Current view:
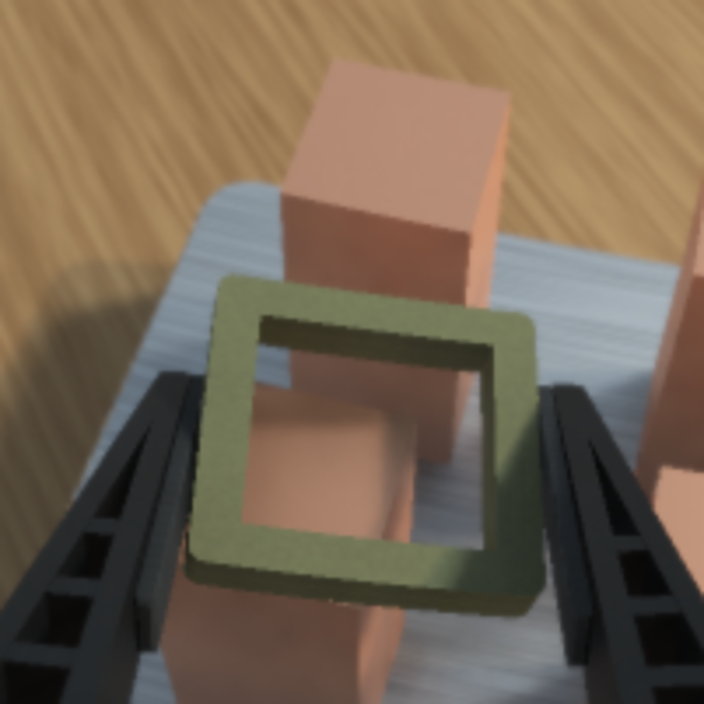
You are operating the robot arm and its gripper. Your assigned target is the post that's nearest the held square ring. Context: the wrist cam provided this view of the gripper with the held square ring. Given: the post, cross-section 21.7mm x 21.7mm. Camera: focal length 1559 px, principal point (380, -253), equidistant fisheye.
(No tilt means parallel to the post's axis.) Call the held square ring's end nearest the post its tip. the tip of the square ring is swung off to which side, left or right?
left
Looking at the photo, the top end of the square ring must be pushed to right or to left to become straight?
left
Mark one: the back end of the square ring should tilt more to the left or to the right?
left
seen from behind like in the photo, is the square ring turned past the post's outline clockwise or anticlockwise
anticlockwise
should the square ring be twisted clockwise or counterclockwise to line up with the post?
clockwise
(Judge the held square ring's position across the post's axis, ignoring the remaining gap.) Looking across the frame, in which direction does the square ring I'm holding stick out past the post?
To the right.
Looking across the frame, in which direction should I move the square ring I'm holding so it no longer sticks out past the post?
To the left.
